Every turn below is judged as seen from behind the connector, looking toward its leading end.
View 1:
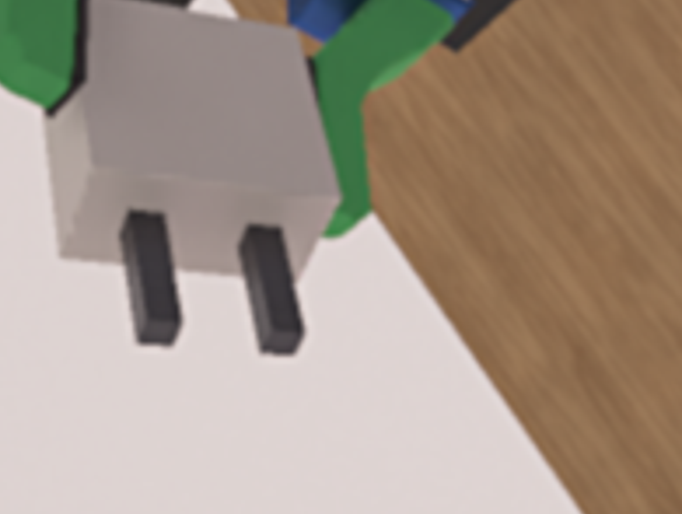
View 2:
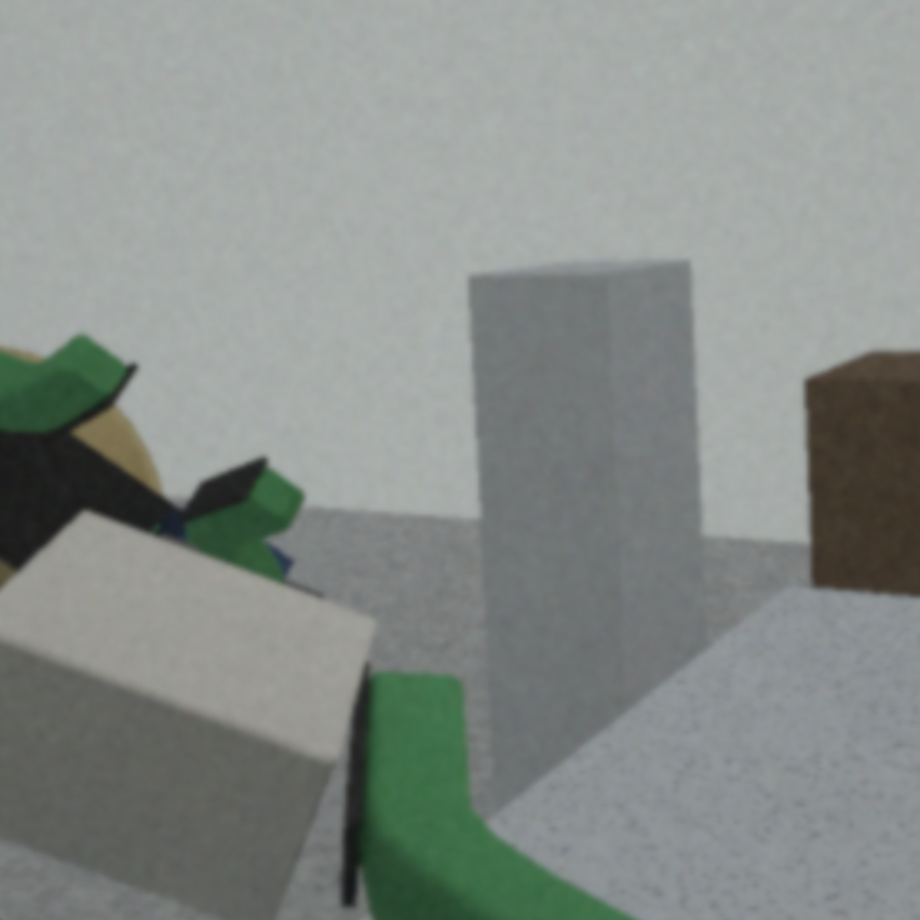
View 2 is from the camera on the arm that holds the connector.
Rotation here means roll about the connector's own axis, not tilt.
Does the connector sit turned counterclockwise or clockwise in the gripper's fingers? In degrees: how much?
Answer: Clockwise, 17.7°
